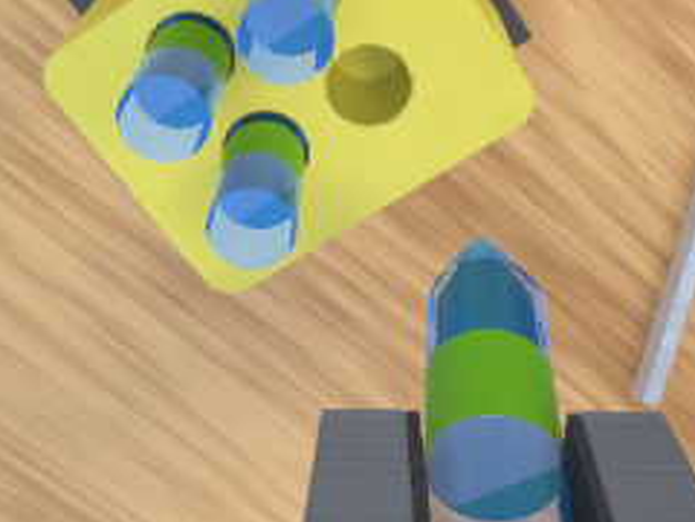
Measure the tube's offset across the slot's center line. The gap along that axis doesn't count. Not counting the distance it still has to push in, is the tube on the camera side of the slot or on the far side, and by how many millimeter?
On the far side, 6 mm.
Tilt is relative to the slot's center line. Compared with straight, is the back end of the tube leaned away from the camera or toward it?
Away from the camera
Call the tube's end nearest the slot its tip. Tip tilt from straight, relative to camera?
3.7° toward the camera.
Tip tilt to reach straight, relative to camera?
3.7° away from the camera.
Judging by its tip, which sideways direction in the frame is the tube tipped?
Right
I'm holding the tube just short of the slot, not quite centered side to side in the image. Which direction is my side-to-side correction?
Leftward.
